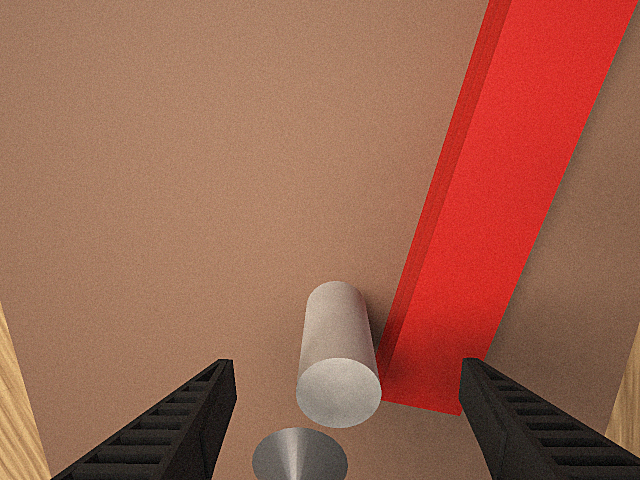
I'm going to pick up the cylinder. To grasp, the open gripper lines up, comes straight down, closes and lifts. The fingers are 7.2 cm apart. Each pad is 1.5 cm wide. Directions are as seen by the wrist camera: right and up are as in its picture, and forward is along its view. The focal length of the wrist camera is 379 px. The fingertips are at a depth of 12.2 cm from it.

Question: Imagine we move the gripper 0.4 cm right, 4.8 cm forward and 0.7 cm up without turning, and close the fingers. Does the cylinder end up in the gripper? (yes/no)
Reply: yes

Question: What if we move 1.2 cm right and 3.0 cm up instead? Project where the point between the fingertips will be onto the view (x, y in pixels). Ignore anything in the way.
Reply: (384, 286)

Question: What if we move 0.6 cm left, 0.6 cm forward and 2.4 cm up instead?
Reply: (327, 299)
